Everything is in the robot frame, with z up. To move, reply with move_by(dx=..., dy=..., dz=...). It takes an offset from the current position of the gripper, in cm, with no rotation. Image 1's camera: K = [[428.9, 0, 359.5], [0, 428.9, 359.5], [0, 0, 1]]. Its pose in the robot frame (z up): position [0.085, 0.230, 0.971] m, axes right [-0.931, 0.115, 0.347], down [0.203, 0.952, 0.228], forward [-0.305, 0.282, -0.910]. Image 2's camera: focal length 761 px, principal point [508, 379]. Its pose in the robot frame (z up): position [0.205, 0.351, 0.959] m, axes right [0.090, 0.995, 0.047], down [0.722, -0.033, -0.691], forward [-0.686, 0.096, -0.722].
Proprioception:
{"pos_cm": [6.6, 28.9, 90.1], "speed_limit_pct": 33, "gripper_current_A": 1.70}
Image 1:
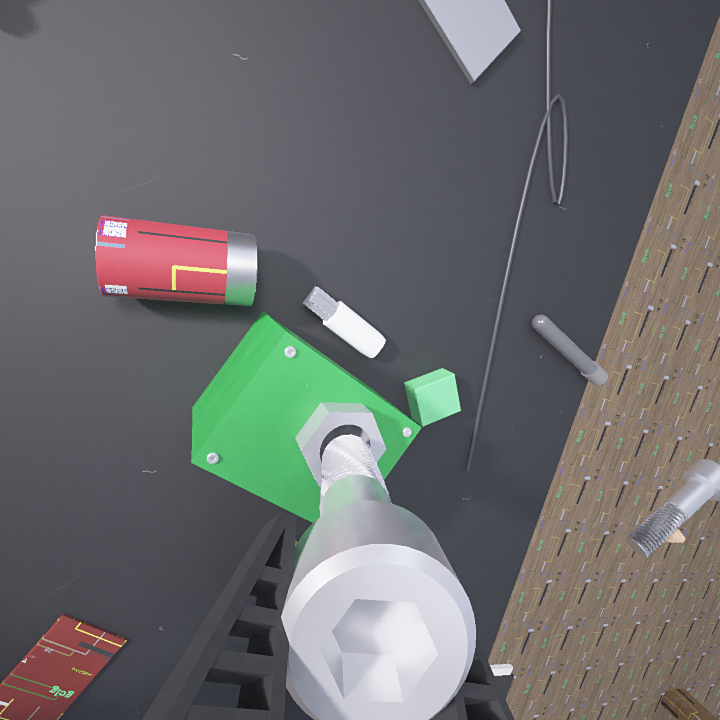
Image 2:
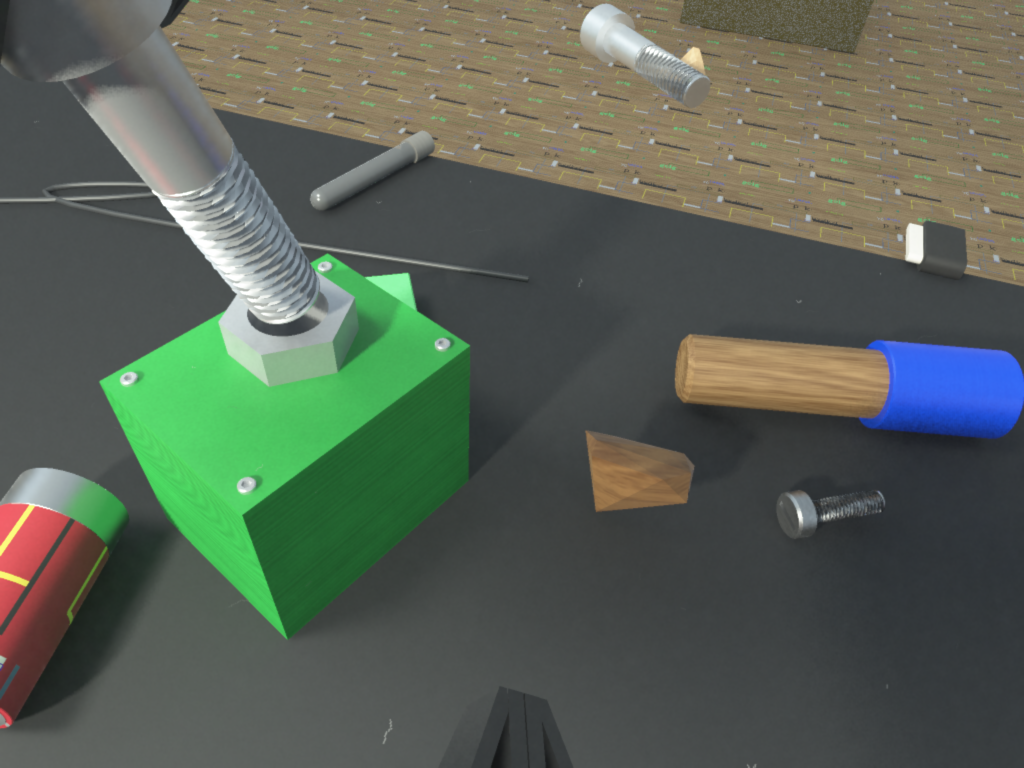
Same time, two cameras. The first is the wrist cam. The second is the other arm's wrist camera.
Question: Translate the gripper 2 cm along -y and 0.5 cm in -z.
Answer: move_by(dx=0.0, dy=-2.0, dz=-0.5)

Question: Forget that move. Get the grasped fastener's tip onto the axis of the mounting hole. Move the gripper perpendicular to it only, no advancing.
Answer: move_by(dx=-0.1, dy=-0.1, dz=0.0)

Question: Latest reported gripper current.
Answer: 1.70 A
